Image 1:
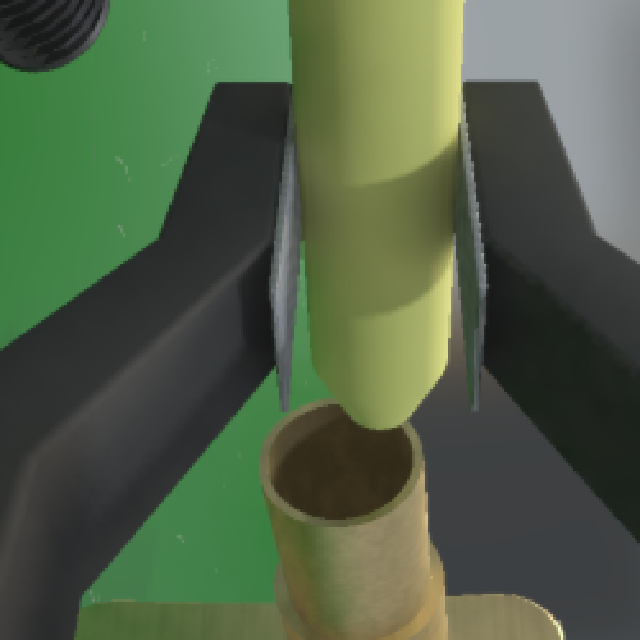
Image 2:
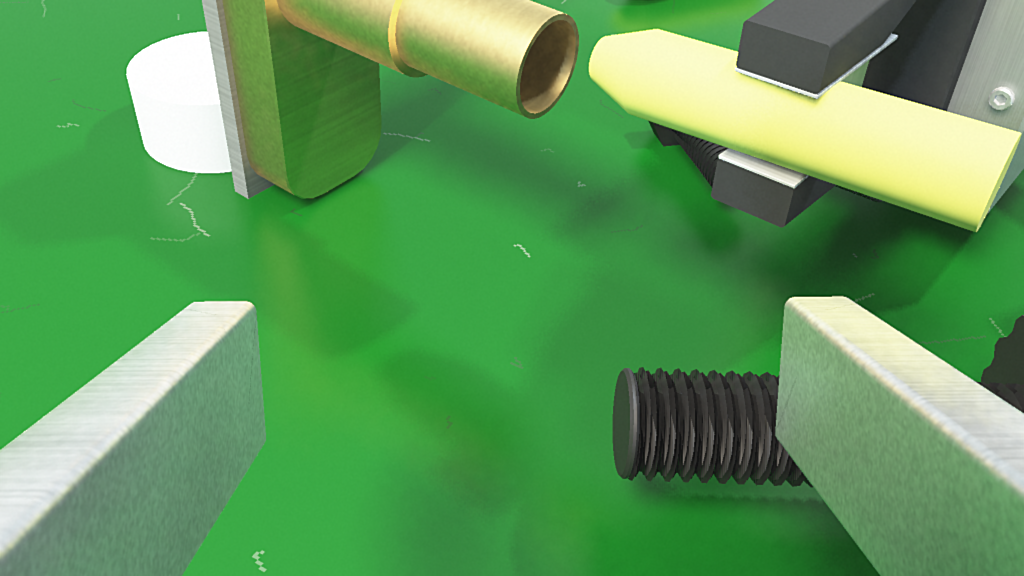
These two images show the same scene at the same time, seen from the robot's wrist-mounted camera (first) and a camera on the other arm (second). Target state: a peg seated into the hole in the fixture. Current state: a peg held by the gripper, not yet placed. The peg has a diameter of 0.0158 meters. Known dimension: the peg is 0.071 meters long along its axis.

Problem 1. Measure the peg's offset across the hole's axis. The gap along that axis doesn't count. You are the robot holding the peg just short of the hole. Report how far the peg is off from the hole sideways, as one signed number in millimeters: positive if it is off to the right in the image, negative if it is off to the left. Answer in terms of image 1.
+5.8 mm
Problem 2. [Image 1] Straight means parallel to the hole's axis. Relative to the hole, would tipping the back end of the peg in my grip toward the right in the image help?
No
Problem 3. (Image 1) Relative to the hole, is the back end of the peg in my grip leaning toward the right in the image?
Yes
